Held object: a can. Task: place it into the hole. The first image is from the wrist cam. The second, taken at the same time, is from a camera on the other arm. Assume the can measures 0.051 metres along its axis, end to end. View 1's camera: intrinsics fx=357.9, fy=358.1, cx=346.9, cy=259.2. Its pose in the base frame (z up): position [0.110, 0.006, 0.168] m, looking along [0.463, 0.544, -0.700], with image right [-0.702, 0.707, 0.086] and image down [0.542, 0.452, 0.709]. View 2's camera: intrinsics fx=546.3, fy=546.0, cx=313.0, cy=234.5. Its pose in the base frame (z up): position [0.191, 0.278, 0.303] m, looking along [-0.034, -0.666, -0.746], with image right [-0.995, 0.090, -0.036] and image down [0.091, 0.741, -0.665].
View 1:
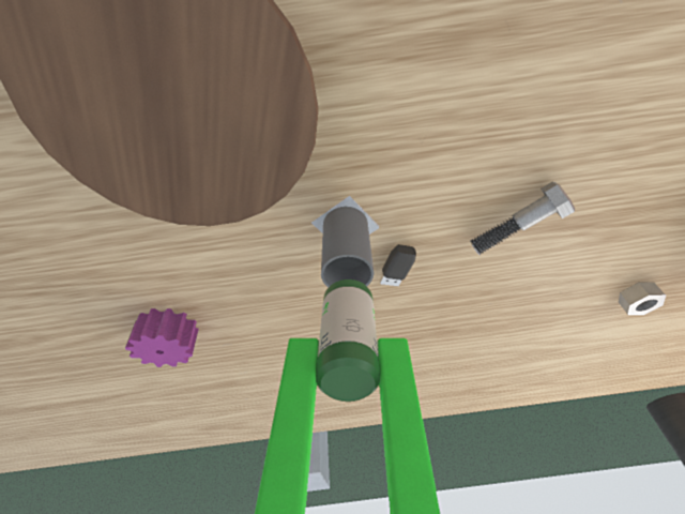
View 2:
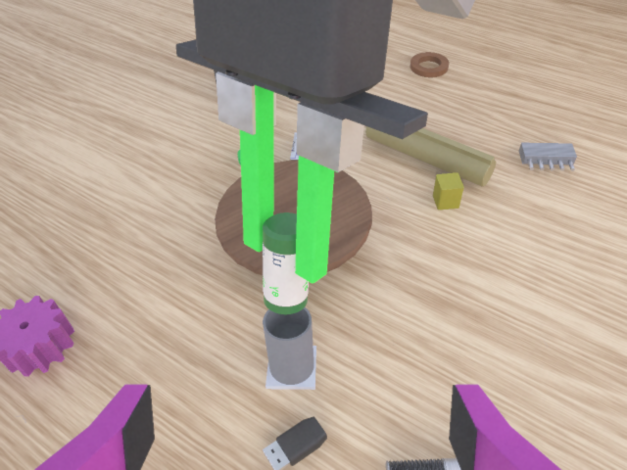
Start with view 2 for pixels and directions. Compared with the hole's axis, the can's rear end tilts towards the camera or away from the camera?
away
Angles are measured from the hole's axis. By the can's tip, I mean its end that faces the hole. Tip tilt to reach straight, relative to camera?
7° away from the camera.
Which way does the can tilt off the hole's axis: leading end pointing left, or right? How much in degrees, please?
left, 5°
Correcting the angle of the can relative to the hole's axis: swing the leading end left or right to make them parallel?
right
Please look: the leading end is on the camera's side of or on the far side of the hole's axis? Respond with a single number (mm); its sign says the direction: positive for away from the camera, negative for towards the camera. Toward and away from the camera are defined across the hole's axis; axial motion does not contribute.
0
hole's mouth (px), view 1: [347, 274]
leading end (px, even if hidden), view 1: [348, 297]
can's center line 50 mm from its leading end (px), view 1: [347, 382]
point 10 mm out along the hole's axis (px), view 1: [347, 288]
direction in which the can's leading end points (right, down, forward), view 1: [0.00, -0.54, 0.84]
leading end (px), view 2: [285, 301]
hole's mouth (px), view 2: [287, 320]
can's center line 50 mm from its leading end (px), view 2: [286, 225]
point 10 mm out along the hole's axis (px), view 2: [286, 309]
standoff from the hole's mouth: 16 mm
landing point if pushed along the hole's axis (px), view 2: [287, 320]
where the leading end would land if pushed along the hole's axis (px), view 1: [347, 274]
